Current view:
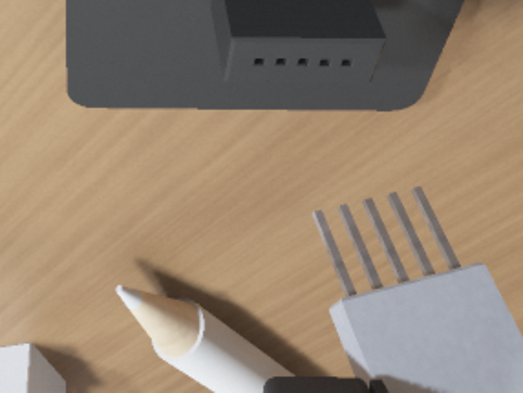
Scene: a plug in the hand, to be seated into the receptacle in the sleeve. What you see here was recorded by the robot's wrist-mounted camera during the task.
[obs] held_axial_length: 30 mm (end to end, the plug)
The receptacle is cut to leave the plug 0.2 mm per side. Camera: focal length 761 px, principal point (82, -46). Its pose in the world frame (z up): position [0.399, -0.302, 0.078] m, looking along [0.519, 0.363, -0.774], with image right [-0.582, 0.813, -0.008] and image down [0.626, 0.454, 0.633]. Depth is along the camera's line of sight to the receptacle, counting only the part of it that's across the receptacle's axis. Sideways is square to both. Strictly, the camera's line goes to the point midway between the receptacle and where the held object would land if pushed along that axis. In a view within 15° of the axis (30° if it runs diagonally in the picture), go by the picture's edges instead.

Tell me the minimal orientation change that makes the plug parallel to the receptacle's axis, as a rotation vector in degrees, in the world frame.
[20, -4, 0]
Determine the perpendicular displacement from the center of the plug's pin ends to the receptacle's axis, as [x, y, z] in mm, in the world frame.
[2.8, 0.6, 0.0]
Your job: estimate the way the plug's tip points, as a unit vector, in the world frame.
[-0.07, -0.34, -0.94]
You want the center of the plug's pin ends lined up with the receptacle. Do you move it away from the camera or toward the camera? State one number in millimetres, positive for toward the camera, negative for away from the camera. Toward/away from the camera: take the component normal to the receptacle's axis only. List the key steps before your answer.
Tip at (366, 199), receptacle at (303, 63)
Gap along the axis ≈ 19.7 mm
Pushed straight in, it lands at (318, 47)
Its miss has a component of 11.7 px toward the camera
Scale that way ≈ 5.83 px/mm
Offset = 11.7 / 5.83 = 2.0 mm
=> -2.0
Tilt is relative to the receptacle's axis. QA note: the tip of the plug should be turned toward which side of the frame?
Right
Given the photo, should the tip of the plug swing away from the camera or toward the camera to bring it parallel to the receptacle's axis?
away
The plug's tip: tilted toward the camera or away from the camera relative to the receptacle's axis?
toward
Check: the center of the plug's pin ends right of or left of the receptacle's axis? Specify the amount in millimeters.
2.0 mm right
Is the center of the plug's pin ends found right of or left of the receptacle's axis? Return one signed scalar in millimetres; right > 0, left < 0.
2.0
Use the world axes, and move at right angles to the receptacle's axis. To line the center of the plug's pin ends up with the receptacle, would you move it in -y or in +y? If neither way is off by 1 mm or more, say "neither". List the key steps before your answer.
Move right ≈ -2.0 mm, along [-0.84, 0.54, 0.00]
Move away from the camera ≈ 2.0 mm, along [0.54, 0.84, 0.00]
y: -2.0 × 0.54 + 2.0 × 0.84 = 0.6 mm
=> neither
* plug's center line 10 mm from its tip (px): (417, 312)
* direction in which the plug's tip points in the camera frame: [-0.23, -0.79, 0.57]
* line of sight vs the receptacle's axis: 49°
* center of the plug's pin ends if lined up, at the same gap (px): (348, 215)
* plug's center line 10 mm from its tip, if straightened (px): (400, 305)
